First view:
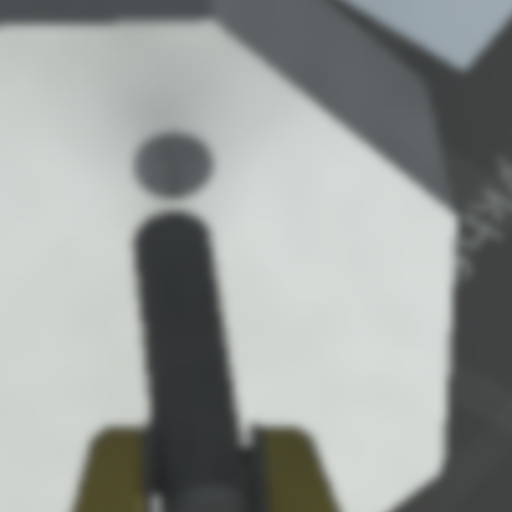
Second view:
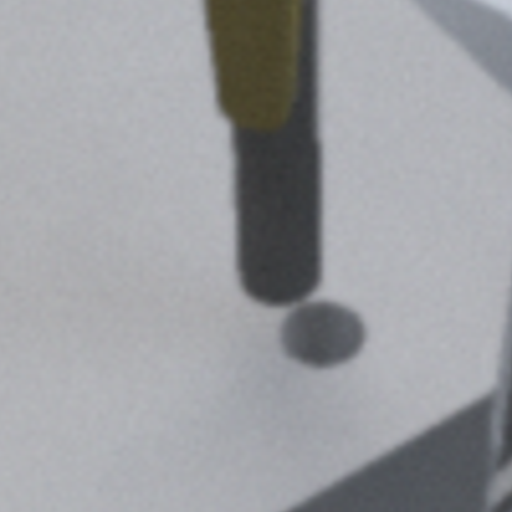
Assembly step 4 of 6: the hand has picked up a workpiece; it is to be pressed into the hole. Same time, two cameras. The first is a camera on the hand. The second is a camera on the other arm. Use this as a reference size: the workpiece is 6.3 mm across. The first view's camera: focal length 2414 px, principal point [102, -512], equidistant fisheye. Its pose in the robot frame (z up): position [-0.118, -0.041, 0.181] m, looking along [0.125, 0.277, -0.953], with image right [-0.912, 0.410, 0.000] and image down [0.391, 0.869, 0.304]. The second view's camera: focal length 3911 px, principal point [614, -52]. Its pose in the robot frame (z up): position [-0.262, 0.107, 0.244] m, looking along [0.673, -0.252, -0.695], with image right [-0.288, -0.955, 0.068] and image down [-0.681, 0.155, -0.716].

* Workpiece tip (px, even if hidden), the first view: [171, 236]
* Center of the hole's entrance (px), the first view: [173, 165]
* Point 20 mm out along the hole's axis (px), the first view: [180, 318]
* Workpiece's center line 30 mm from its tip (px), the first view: [204, 494]
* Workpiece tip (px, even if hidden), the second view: [280, 279]
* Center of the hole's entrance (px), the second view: [322, 333]
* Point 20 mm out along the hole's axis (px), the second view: [327, 150]
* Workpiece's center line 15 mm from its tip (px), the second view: [276, 147]
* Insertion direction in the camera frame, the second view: [-0.07, 0.72, 0.69]
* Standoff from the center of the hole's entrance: 5.1 mm
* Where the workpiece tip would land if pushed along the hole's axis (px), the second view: [279, 325]
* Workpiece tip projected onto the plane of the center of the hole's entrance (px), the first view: [169, 199]

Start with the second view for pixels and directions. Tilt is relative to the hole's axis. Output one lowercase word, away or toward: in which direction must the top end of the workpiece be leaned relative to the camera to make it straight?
away

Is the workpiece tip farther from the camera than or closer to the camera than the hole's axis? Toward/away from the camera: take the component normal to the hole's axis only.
Farther

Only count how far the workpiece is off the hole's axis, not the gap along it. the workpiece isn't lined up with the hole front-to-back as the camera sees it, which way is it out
back, away from the camera

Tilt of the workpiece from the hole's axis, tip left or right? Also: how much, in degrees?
Right, 1 degree
